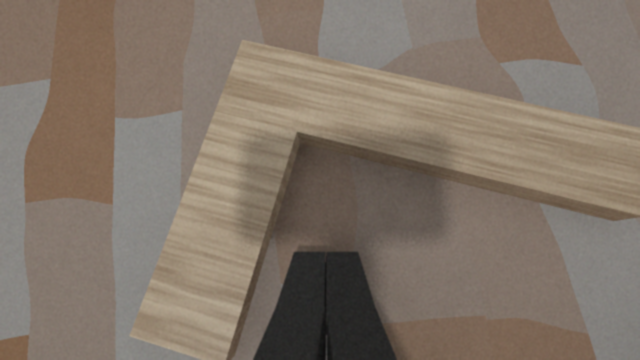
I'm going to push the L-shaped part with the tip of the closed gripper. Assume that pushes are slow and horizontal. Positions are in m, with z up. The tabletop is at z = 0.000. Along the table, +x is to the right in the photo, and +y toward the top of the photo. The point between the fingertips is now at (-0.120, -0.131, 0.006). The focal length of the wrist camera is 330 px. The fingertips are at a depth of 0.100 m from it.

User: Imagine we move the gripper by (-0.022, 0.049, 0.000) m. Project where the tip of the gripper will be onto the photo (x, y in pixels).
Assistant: (261, 127)

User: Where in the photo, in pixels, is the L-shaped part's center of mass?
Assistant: (355, 160)

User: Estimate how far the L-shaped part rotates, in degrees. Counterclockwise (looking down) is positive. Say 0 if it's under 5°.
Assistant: -23

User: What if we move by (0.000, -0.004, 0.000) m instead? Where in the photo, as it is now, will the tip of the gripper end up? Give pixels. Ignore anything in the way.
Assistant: (326, 288)
